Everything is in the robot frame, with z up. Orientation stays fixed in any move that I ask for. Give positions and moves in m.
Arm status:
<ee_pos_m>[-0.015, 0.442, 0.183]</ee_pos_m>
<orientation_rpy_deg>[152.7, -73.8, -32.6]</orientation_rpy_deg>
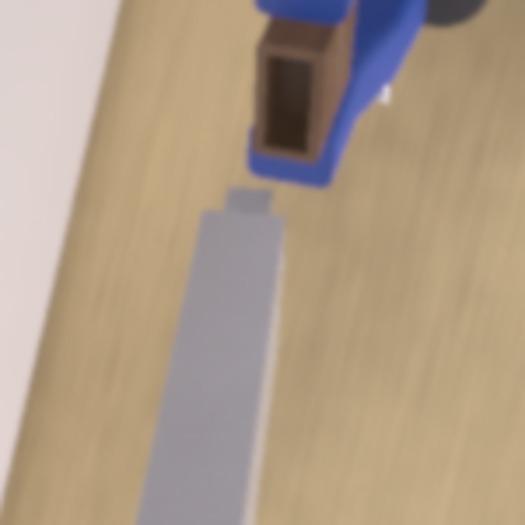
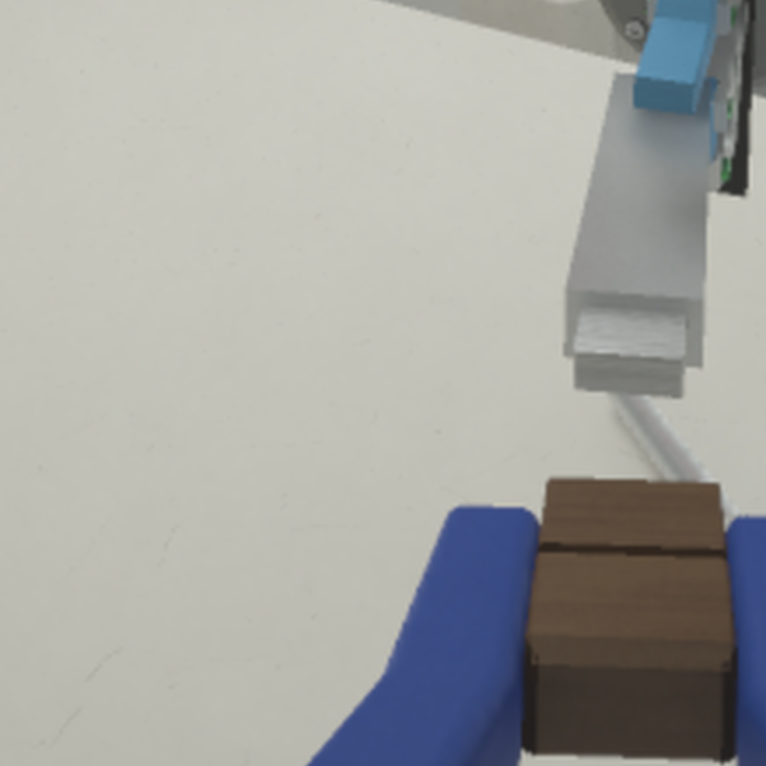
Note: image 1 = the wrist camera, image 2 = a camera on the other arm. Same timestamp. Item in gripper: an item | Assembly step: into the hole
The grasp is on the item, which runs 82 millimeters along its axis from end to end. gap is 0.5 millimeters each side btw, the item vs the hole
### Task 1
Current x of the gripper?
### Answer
-0.015 m
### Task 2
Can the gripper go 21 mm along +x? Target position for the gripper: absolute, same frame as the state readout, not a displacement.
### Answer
[0.006, 0.442, 0.183]
